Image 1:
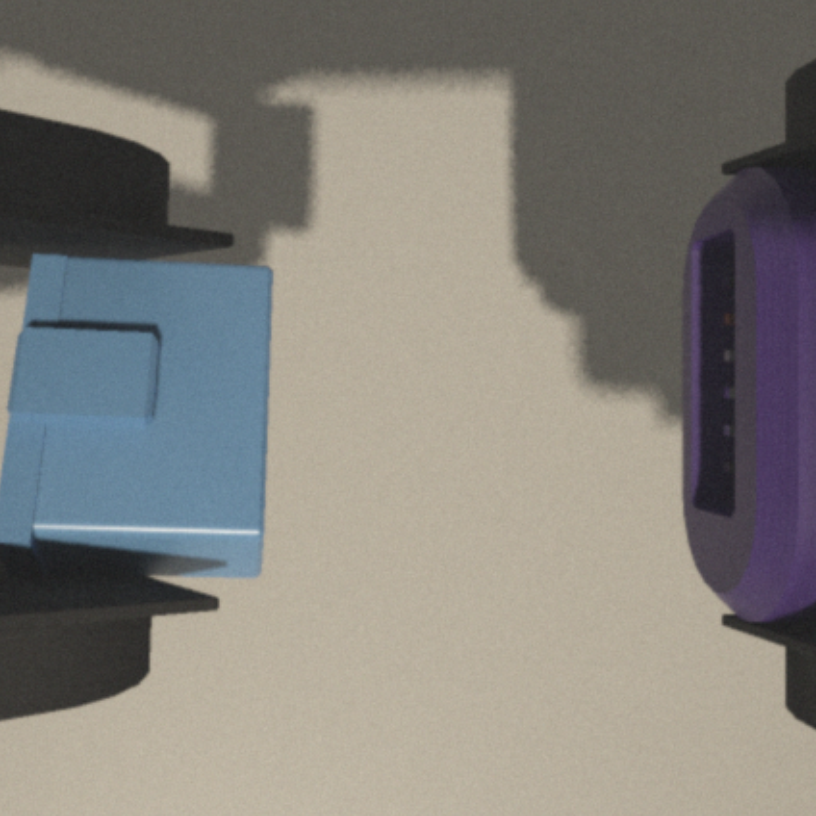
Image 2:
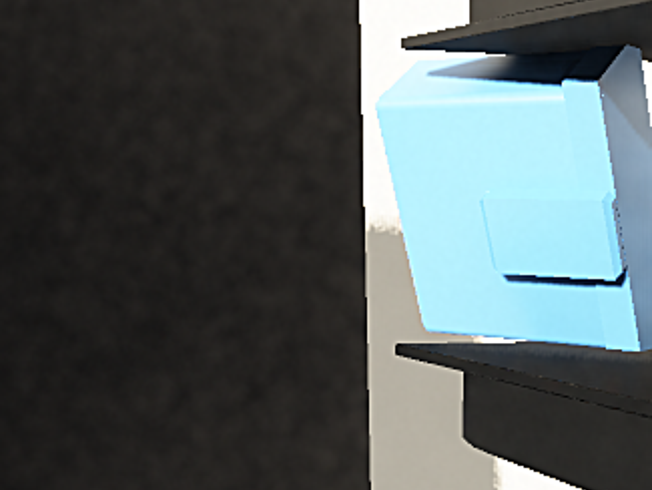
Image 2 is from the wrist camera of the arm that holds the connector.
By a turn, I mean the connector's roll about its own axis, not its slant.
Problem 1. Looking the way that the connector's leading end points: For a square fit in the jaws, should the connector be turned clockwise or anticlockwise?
clockwise
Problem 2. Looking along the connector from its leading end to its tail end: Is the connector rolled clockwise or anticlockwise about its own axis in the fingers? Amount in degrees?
clockwise, 27°
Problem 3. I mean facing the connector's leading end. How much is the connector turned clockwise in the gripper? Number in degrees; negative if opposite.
27
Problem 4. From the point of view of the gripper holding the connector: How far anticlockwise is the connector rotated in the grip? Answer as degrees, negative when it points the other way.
27
